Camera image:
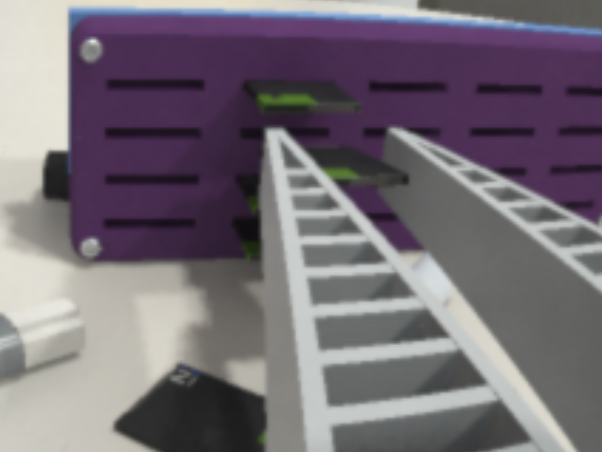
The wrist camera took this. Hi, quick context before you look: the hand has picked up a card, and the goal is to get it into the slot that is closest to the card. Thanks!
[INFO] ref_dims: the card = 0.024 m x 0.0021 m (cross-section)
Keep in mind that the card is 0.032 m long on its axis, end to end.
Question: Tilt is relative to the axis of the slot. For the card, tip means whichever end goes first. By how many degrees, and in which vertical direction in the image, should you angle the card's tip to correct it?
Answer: 10° up

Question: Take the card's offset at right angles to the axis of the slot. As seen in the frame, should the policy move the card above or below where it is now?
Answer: Below
